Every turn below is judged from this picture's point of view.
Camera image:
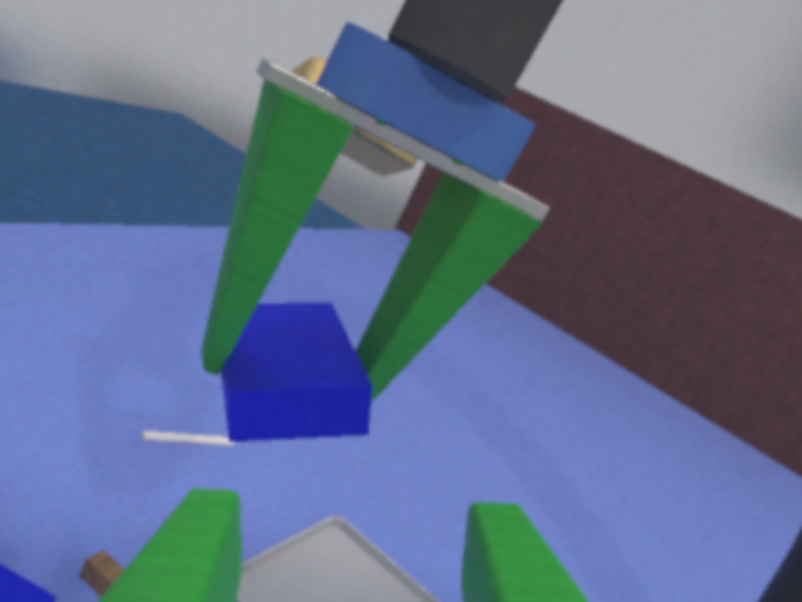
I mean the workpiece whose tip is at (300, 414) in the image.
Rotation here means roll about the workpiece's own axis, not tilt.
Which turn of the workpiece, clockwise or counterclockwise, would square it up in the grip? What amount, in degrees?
25° clockwise
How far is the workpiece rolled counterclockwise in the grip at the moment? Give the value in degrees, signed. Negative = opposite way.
+25
